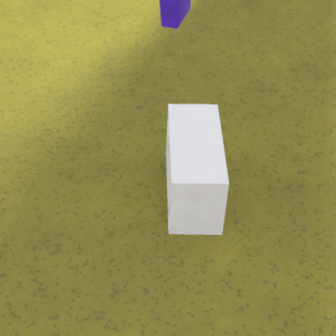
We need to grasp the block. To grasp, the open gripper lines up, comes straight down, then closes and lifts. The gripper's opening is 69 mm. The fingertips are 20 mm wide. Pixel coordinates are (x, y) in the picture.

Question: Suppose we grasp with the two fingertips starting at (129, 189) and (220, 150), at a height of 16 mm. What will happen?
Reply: A finger hits the block on the way in.
